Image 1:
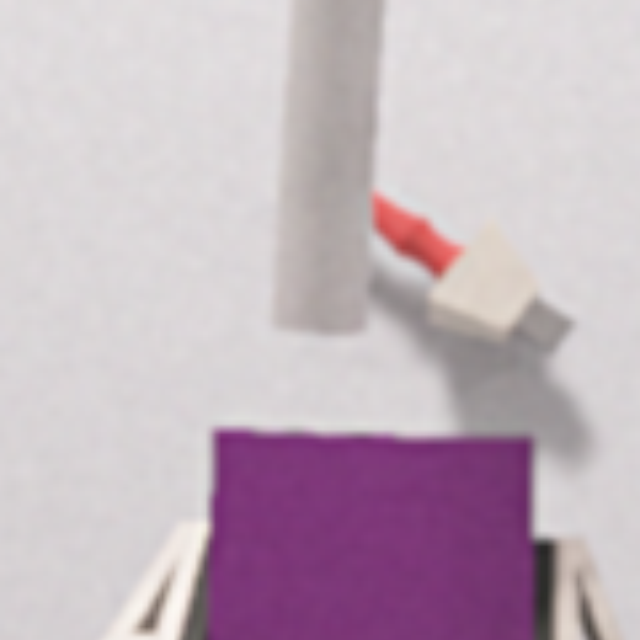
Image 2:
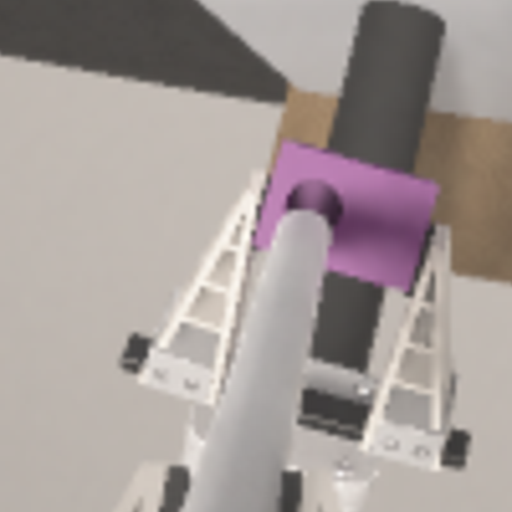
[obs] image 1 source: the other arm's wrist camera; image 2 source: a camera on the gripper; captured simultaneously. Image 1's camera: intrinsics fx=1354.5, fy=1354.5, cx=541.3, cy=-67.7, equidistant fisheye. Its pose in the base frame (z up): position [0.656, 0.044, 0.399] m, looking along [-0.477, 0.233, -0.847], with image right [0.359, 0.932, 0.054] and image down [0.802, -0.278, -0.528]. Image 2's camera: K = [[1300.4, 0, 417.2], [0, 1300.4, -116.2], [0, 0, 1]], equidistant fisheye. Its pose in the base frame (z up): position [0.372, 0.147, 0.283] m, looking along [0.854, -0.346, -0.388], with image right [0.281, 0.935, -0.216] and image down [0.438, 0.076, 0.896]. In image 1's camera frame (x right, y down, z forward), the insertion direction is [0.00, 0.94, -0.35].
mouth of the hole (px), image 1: (322,431)
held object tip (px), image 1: (317,327)
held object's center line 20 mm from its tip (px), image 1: (327,149)
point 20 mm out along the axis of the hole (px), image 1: (326,259)
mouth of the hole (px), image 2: (313,207)
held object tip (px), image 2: (303,235)
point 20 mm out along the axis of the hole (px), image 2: (307,212)
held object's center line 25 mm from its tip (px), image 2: (293,271)
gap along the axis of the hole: 11.7 mm
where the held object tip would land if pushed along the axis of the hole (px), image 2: (307,231)
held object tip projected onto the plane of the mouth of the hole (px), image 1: (315,432)
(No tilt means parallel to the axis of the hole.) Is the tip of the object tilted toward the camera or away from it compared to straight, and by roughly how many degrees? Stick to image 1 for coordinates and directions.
Away from the camera, 12°
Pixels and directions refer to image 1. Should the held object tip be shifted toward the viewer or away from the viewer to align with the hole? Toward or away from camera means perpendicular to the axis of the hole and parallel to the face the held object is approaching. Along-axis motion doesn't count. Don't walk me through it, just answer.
away
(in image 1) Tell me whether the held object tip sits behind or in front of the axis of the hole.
in front
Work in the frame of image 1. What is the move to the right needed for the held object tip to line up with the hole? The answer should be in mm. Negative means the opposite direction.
0.8
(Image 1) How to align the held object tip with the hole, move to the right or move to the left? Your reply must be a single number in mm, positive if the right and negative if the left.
0.8
